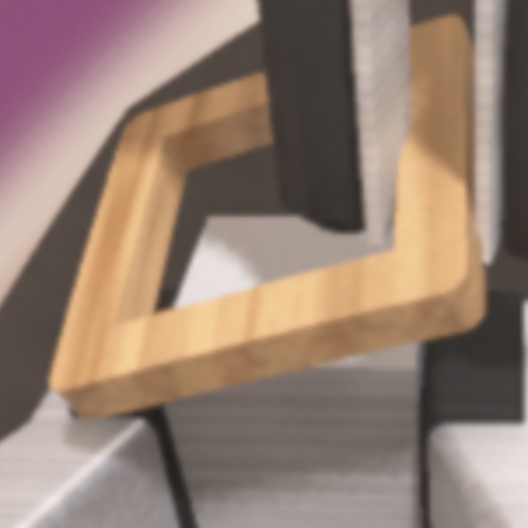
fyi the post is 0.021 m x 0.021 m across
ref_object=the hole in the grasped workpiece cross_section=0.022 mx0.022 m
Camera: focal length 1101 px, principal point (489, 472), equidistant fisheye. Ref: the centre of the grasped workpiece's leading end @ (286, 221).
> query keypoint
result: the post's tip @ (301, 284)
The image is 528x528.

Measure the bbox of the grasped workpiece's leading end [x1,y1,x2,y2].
[77, 50, 486, 426]

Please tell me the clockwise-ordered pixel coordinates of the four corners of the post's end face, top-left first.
(209, 217), (431, 216), (415, 368), (154, 365)

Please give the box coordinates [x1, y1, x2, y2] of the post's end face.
[154, 216, 431, 368]

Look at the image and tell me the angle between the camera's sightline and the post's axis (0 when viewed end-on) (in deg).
53°

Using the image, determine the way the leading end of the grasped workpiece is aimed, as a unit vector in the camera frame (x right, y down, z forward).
[0.29, 0.53, 0.80]

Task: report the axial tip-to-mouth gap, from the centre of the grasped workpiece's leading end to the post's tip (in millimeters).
9 mm

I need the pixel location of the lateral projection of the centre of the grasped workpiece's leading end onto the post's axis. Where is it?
(291, 200)

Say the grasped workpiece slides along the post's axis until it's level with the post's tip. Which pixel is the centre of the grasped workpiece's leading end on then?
(297, 306)

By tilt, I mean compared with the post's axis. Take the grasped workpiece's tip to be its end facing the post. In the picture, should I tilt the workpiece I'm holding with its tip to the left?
Yes

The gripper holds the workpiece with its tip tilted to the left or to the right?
The tip is tilted to the right.

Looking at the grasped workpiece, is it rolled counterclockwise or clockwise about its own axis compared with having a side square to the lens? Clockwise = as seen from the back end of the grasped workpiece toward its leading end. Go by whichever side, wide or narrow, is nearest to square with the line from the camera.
Clockwise

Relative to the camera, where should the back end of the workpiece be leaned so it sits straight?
Away from the camera

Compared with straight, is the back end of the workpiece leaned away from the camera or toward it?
Toward the camera

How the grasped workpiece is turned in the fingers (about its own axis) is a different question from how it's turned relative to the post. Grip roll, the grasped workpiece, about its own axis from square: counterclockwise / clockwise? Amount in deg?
Counterclockwise, 16°

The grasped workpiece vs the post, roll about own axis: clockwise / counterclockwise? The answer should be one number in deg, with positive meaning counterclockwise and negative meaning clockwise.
1

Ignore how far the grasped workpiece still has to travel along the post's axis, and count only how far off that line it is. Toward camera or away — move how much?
3 mm away from the camera.

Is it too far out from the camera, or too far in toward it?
Too far in toward the camera, 3 mm.
